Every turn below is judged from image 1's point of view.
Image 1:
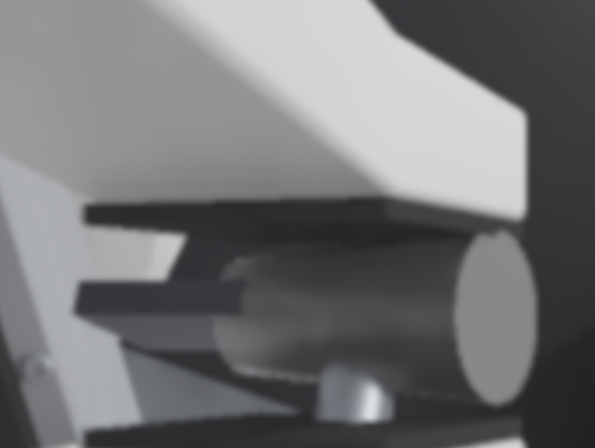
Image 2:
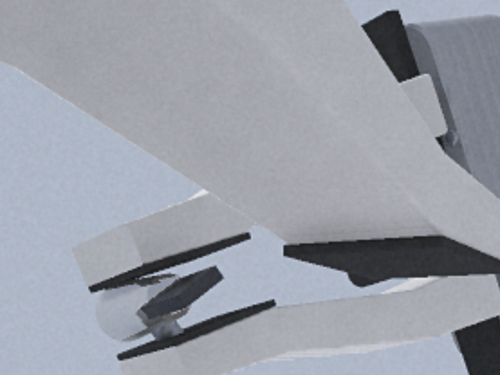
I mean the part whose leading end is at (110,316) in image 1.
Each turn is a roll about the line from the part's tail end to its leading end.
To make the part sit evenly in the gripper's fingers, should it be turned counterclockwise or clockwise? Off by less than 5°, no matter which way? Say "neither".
Counterclockwise
